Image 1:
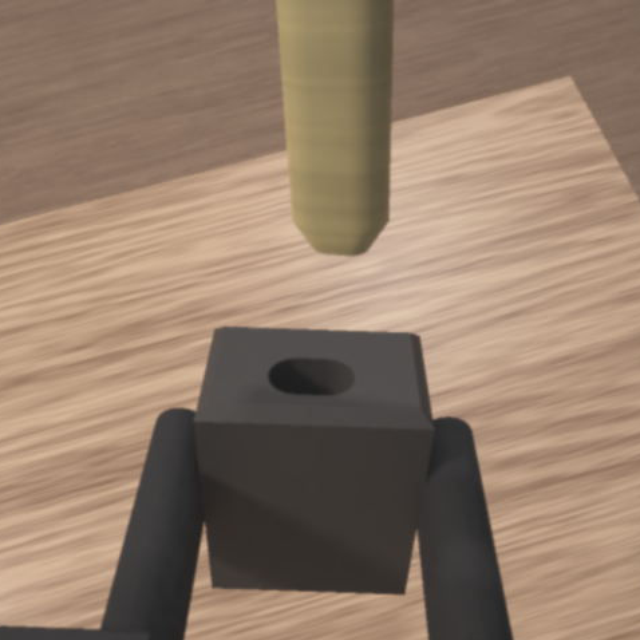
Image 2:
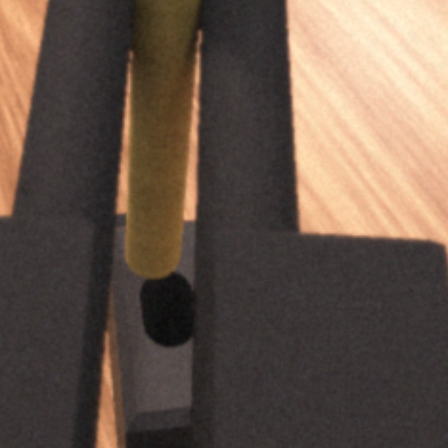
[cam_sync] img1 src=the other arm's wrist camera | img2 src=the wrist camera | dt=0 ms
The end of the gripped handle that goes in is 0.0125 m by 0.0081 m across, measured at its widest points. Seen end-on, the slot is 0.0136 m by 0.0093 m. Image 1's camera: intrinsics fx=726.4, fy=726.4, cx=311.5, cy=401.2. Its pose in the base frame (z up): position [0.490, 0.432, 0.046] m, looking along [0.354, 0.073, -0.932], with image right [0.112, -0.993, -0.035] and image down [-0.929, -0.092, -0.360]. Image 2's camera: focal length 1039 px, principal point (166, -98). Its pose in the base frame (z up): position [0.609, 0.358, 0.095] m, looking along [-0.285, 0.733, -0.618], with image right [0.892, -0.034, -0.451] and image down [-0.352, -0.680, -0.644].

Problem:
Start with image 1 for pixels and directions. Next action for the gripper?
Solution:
Swing the gripped handle's rear end 4 degrees right, pivoting on its leading end. Turn it 12 degrees counterclockwise, as seen from its rear end. Move the gripped handle 3 mm left and 4 mm to the far side. Then push it straight in.
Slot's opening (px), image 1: (311, 376)
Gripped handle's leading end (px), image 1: (341, 246)
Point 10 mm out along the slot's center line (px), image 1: (313, 322)
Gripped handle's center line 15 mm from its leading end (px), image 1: (338, 130)
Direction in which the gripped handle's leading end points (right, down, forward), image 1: [0.05, 0.77, 0.63]
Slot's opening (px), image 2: (168, 308)
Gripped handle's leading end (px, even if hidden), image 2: (153, 256)
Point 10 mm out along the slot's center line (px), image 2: (170, 279)
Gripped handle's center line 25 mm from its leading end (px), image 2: (159, 152)
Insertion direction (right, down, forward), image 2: [-0.04, 0.73, 0.68]
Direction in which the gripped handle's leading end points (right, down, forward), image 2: [-0.04, 0.78, 0.62]
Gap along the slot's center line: 25 mm
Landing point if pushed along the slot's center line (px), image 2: (149, 329)
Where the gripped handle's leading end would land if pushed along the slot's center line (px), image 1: (333, 391)
